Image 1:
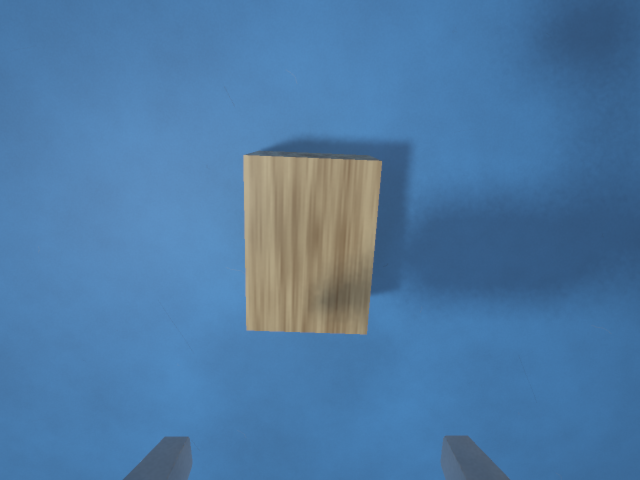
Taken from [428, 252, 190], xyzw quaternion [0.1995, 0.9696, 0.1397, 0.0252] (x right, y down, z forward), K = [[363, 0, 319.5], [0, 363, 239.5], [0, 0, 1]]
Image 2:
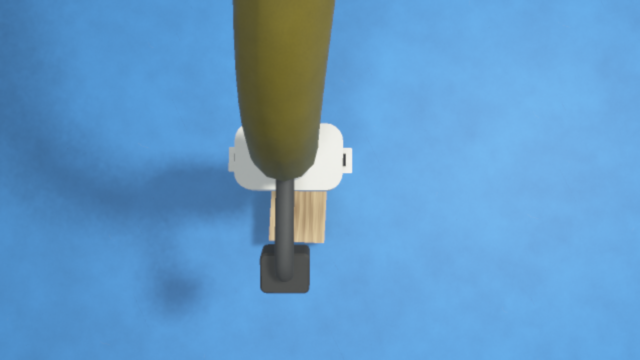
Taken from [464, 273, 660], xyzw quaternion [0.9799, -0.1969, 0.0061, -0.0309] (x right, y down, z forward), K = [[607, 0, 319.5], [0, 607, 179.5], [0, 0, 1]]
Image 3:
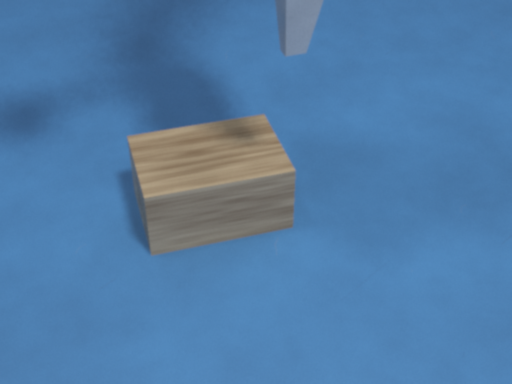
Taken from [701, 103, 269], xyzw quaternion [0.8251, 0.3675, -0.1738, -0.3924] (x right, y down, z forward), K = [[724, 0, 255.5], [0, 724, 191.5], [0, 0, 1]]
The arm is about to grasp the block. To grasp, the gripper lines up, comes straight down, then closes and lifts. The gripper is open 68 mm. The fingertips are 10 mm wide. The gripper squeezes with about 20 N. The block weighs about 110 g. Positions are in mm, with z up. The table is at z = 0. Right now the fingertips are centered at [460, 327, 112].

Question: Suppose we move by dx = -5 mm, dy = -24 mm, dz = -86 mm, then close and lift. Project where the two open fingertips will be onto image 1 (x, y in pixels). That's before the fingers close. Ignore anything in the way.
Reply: [236, 259] and [377, 259]

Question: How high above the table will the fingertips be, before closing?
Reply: 25 mm

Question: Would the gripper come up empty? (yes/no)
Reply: no

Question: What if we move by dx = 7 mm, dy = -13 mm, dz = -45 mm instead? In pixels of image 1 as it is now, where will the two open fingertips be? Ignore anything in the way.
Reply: [197, 332] and [375, 332]

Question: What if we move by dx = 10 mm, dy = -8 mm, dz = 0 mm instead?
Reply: [144, 440] and [397, 440]

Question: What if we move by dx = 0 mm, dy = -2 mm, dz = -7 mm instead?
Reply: [195, 424] and [431, 423]

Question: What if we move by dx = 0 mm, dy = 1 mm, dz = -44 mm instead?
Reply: [230, 357] and [405, 357]
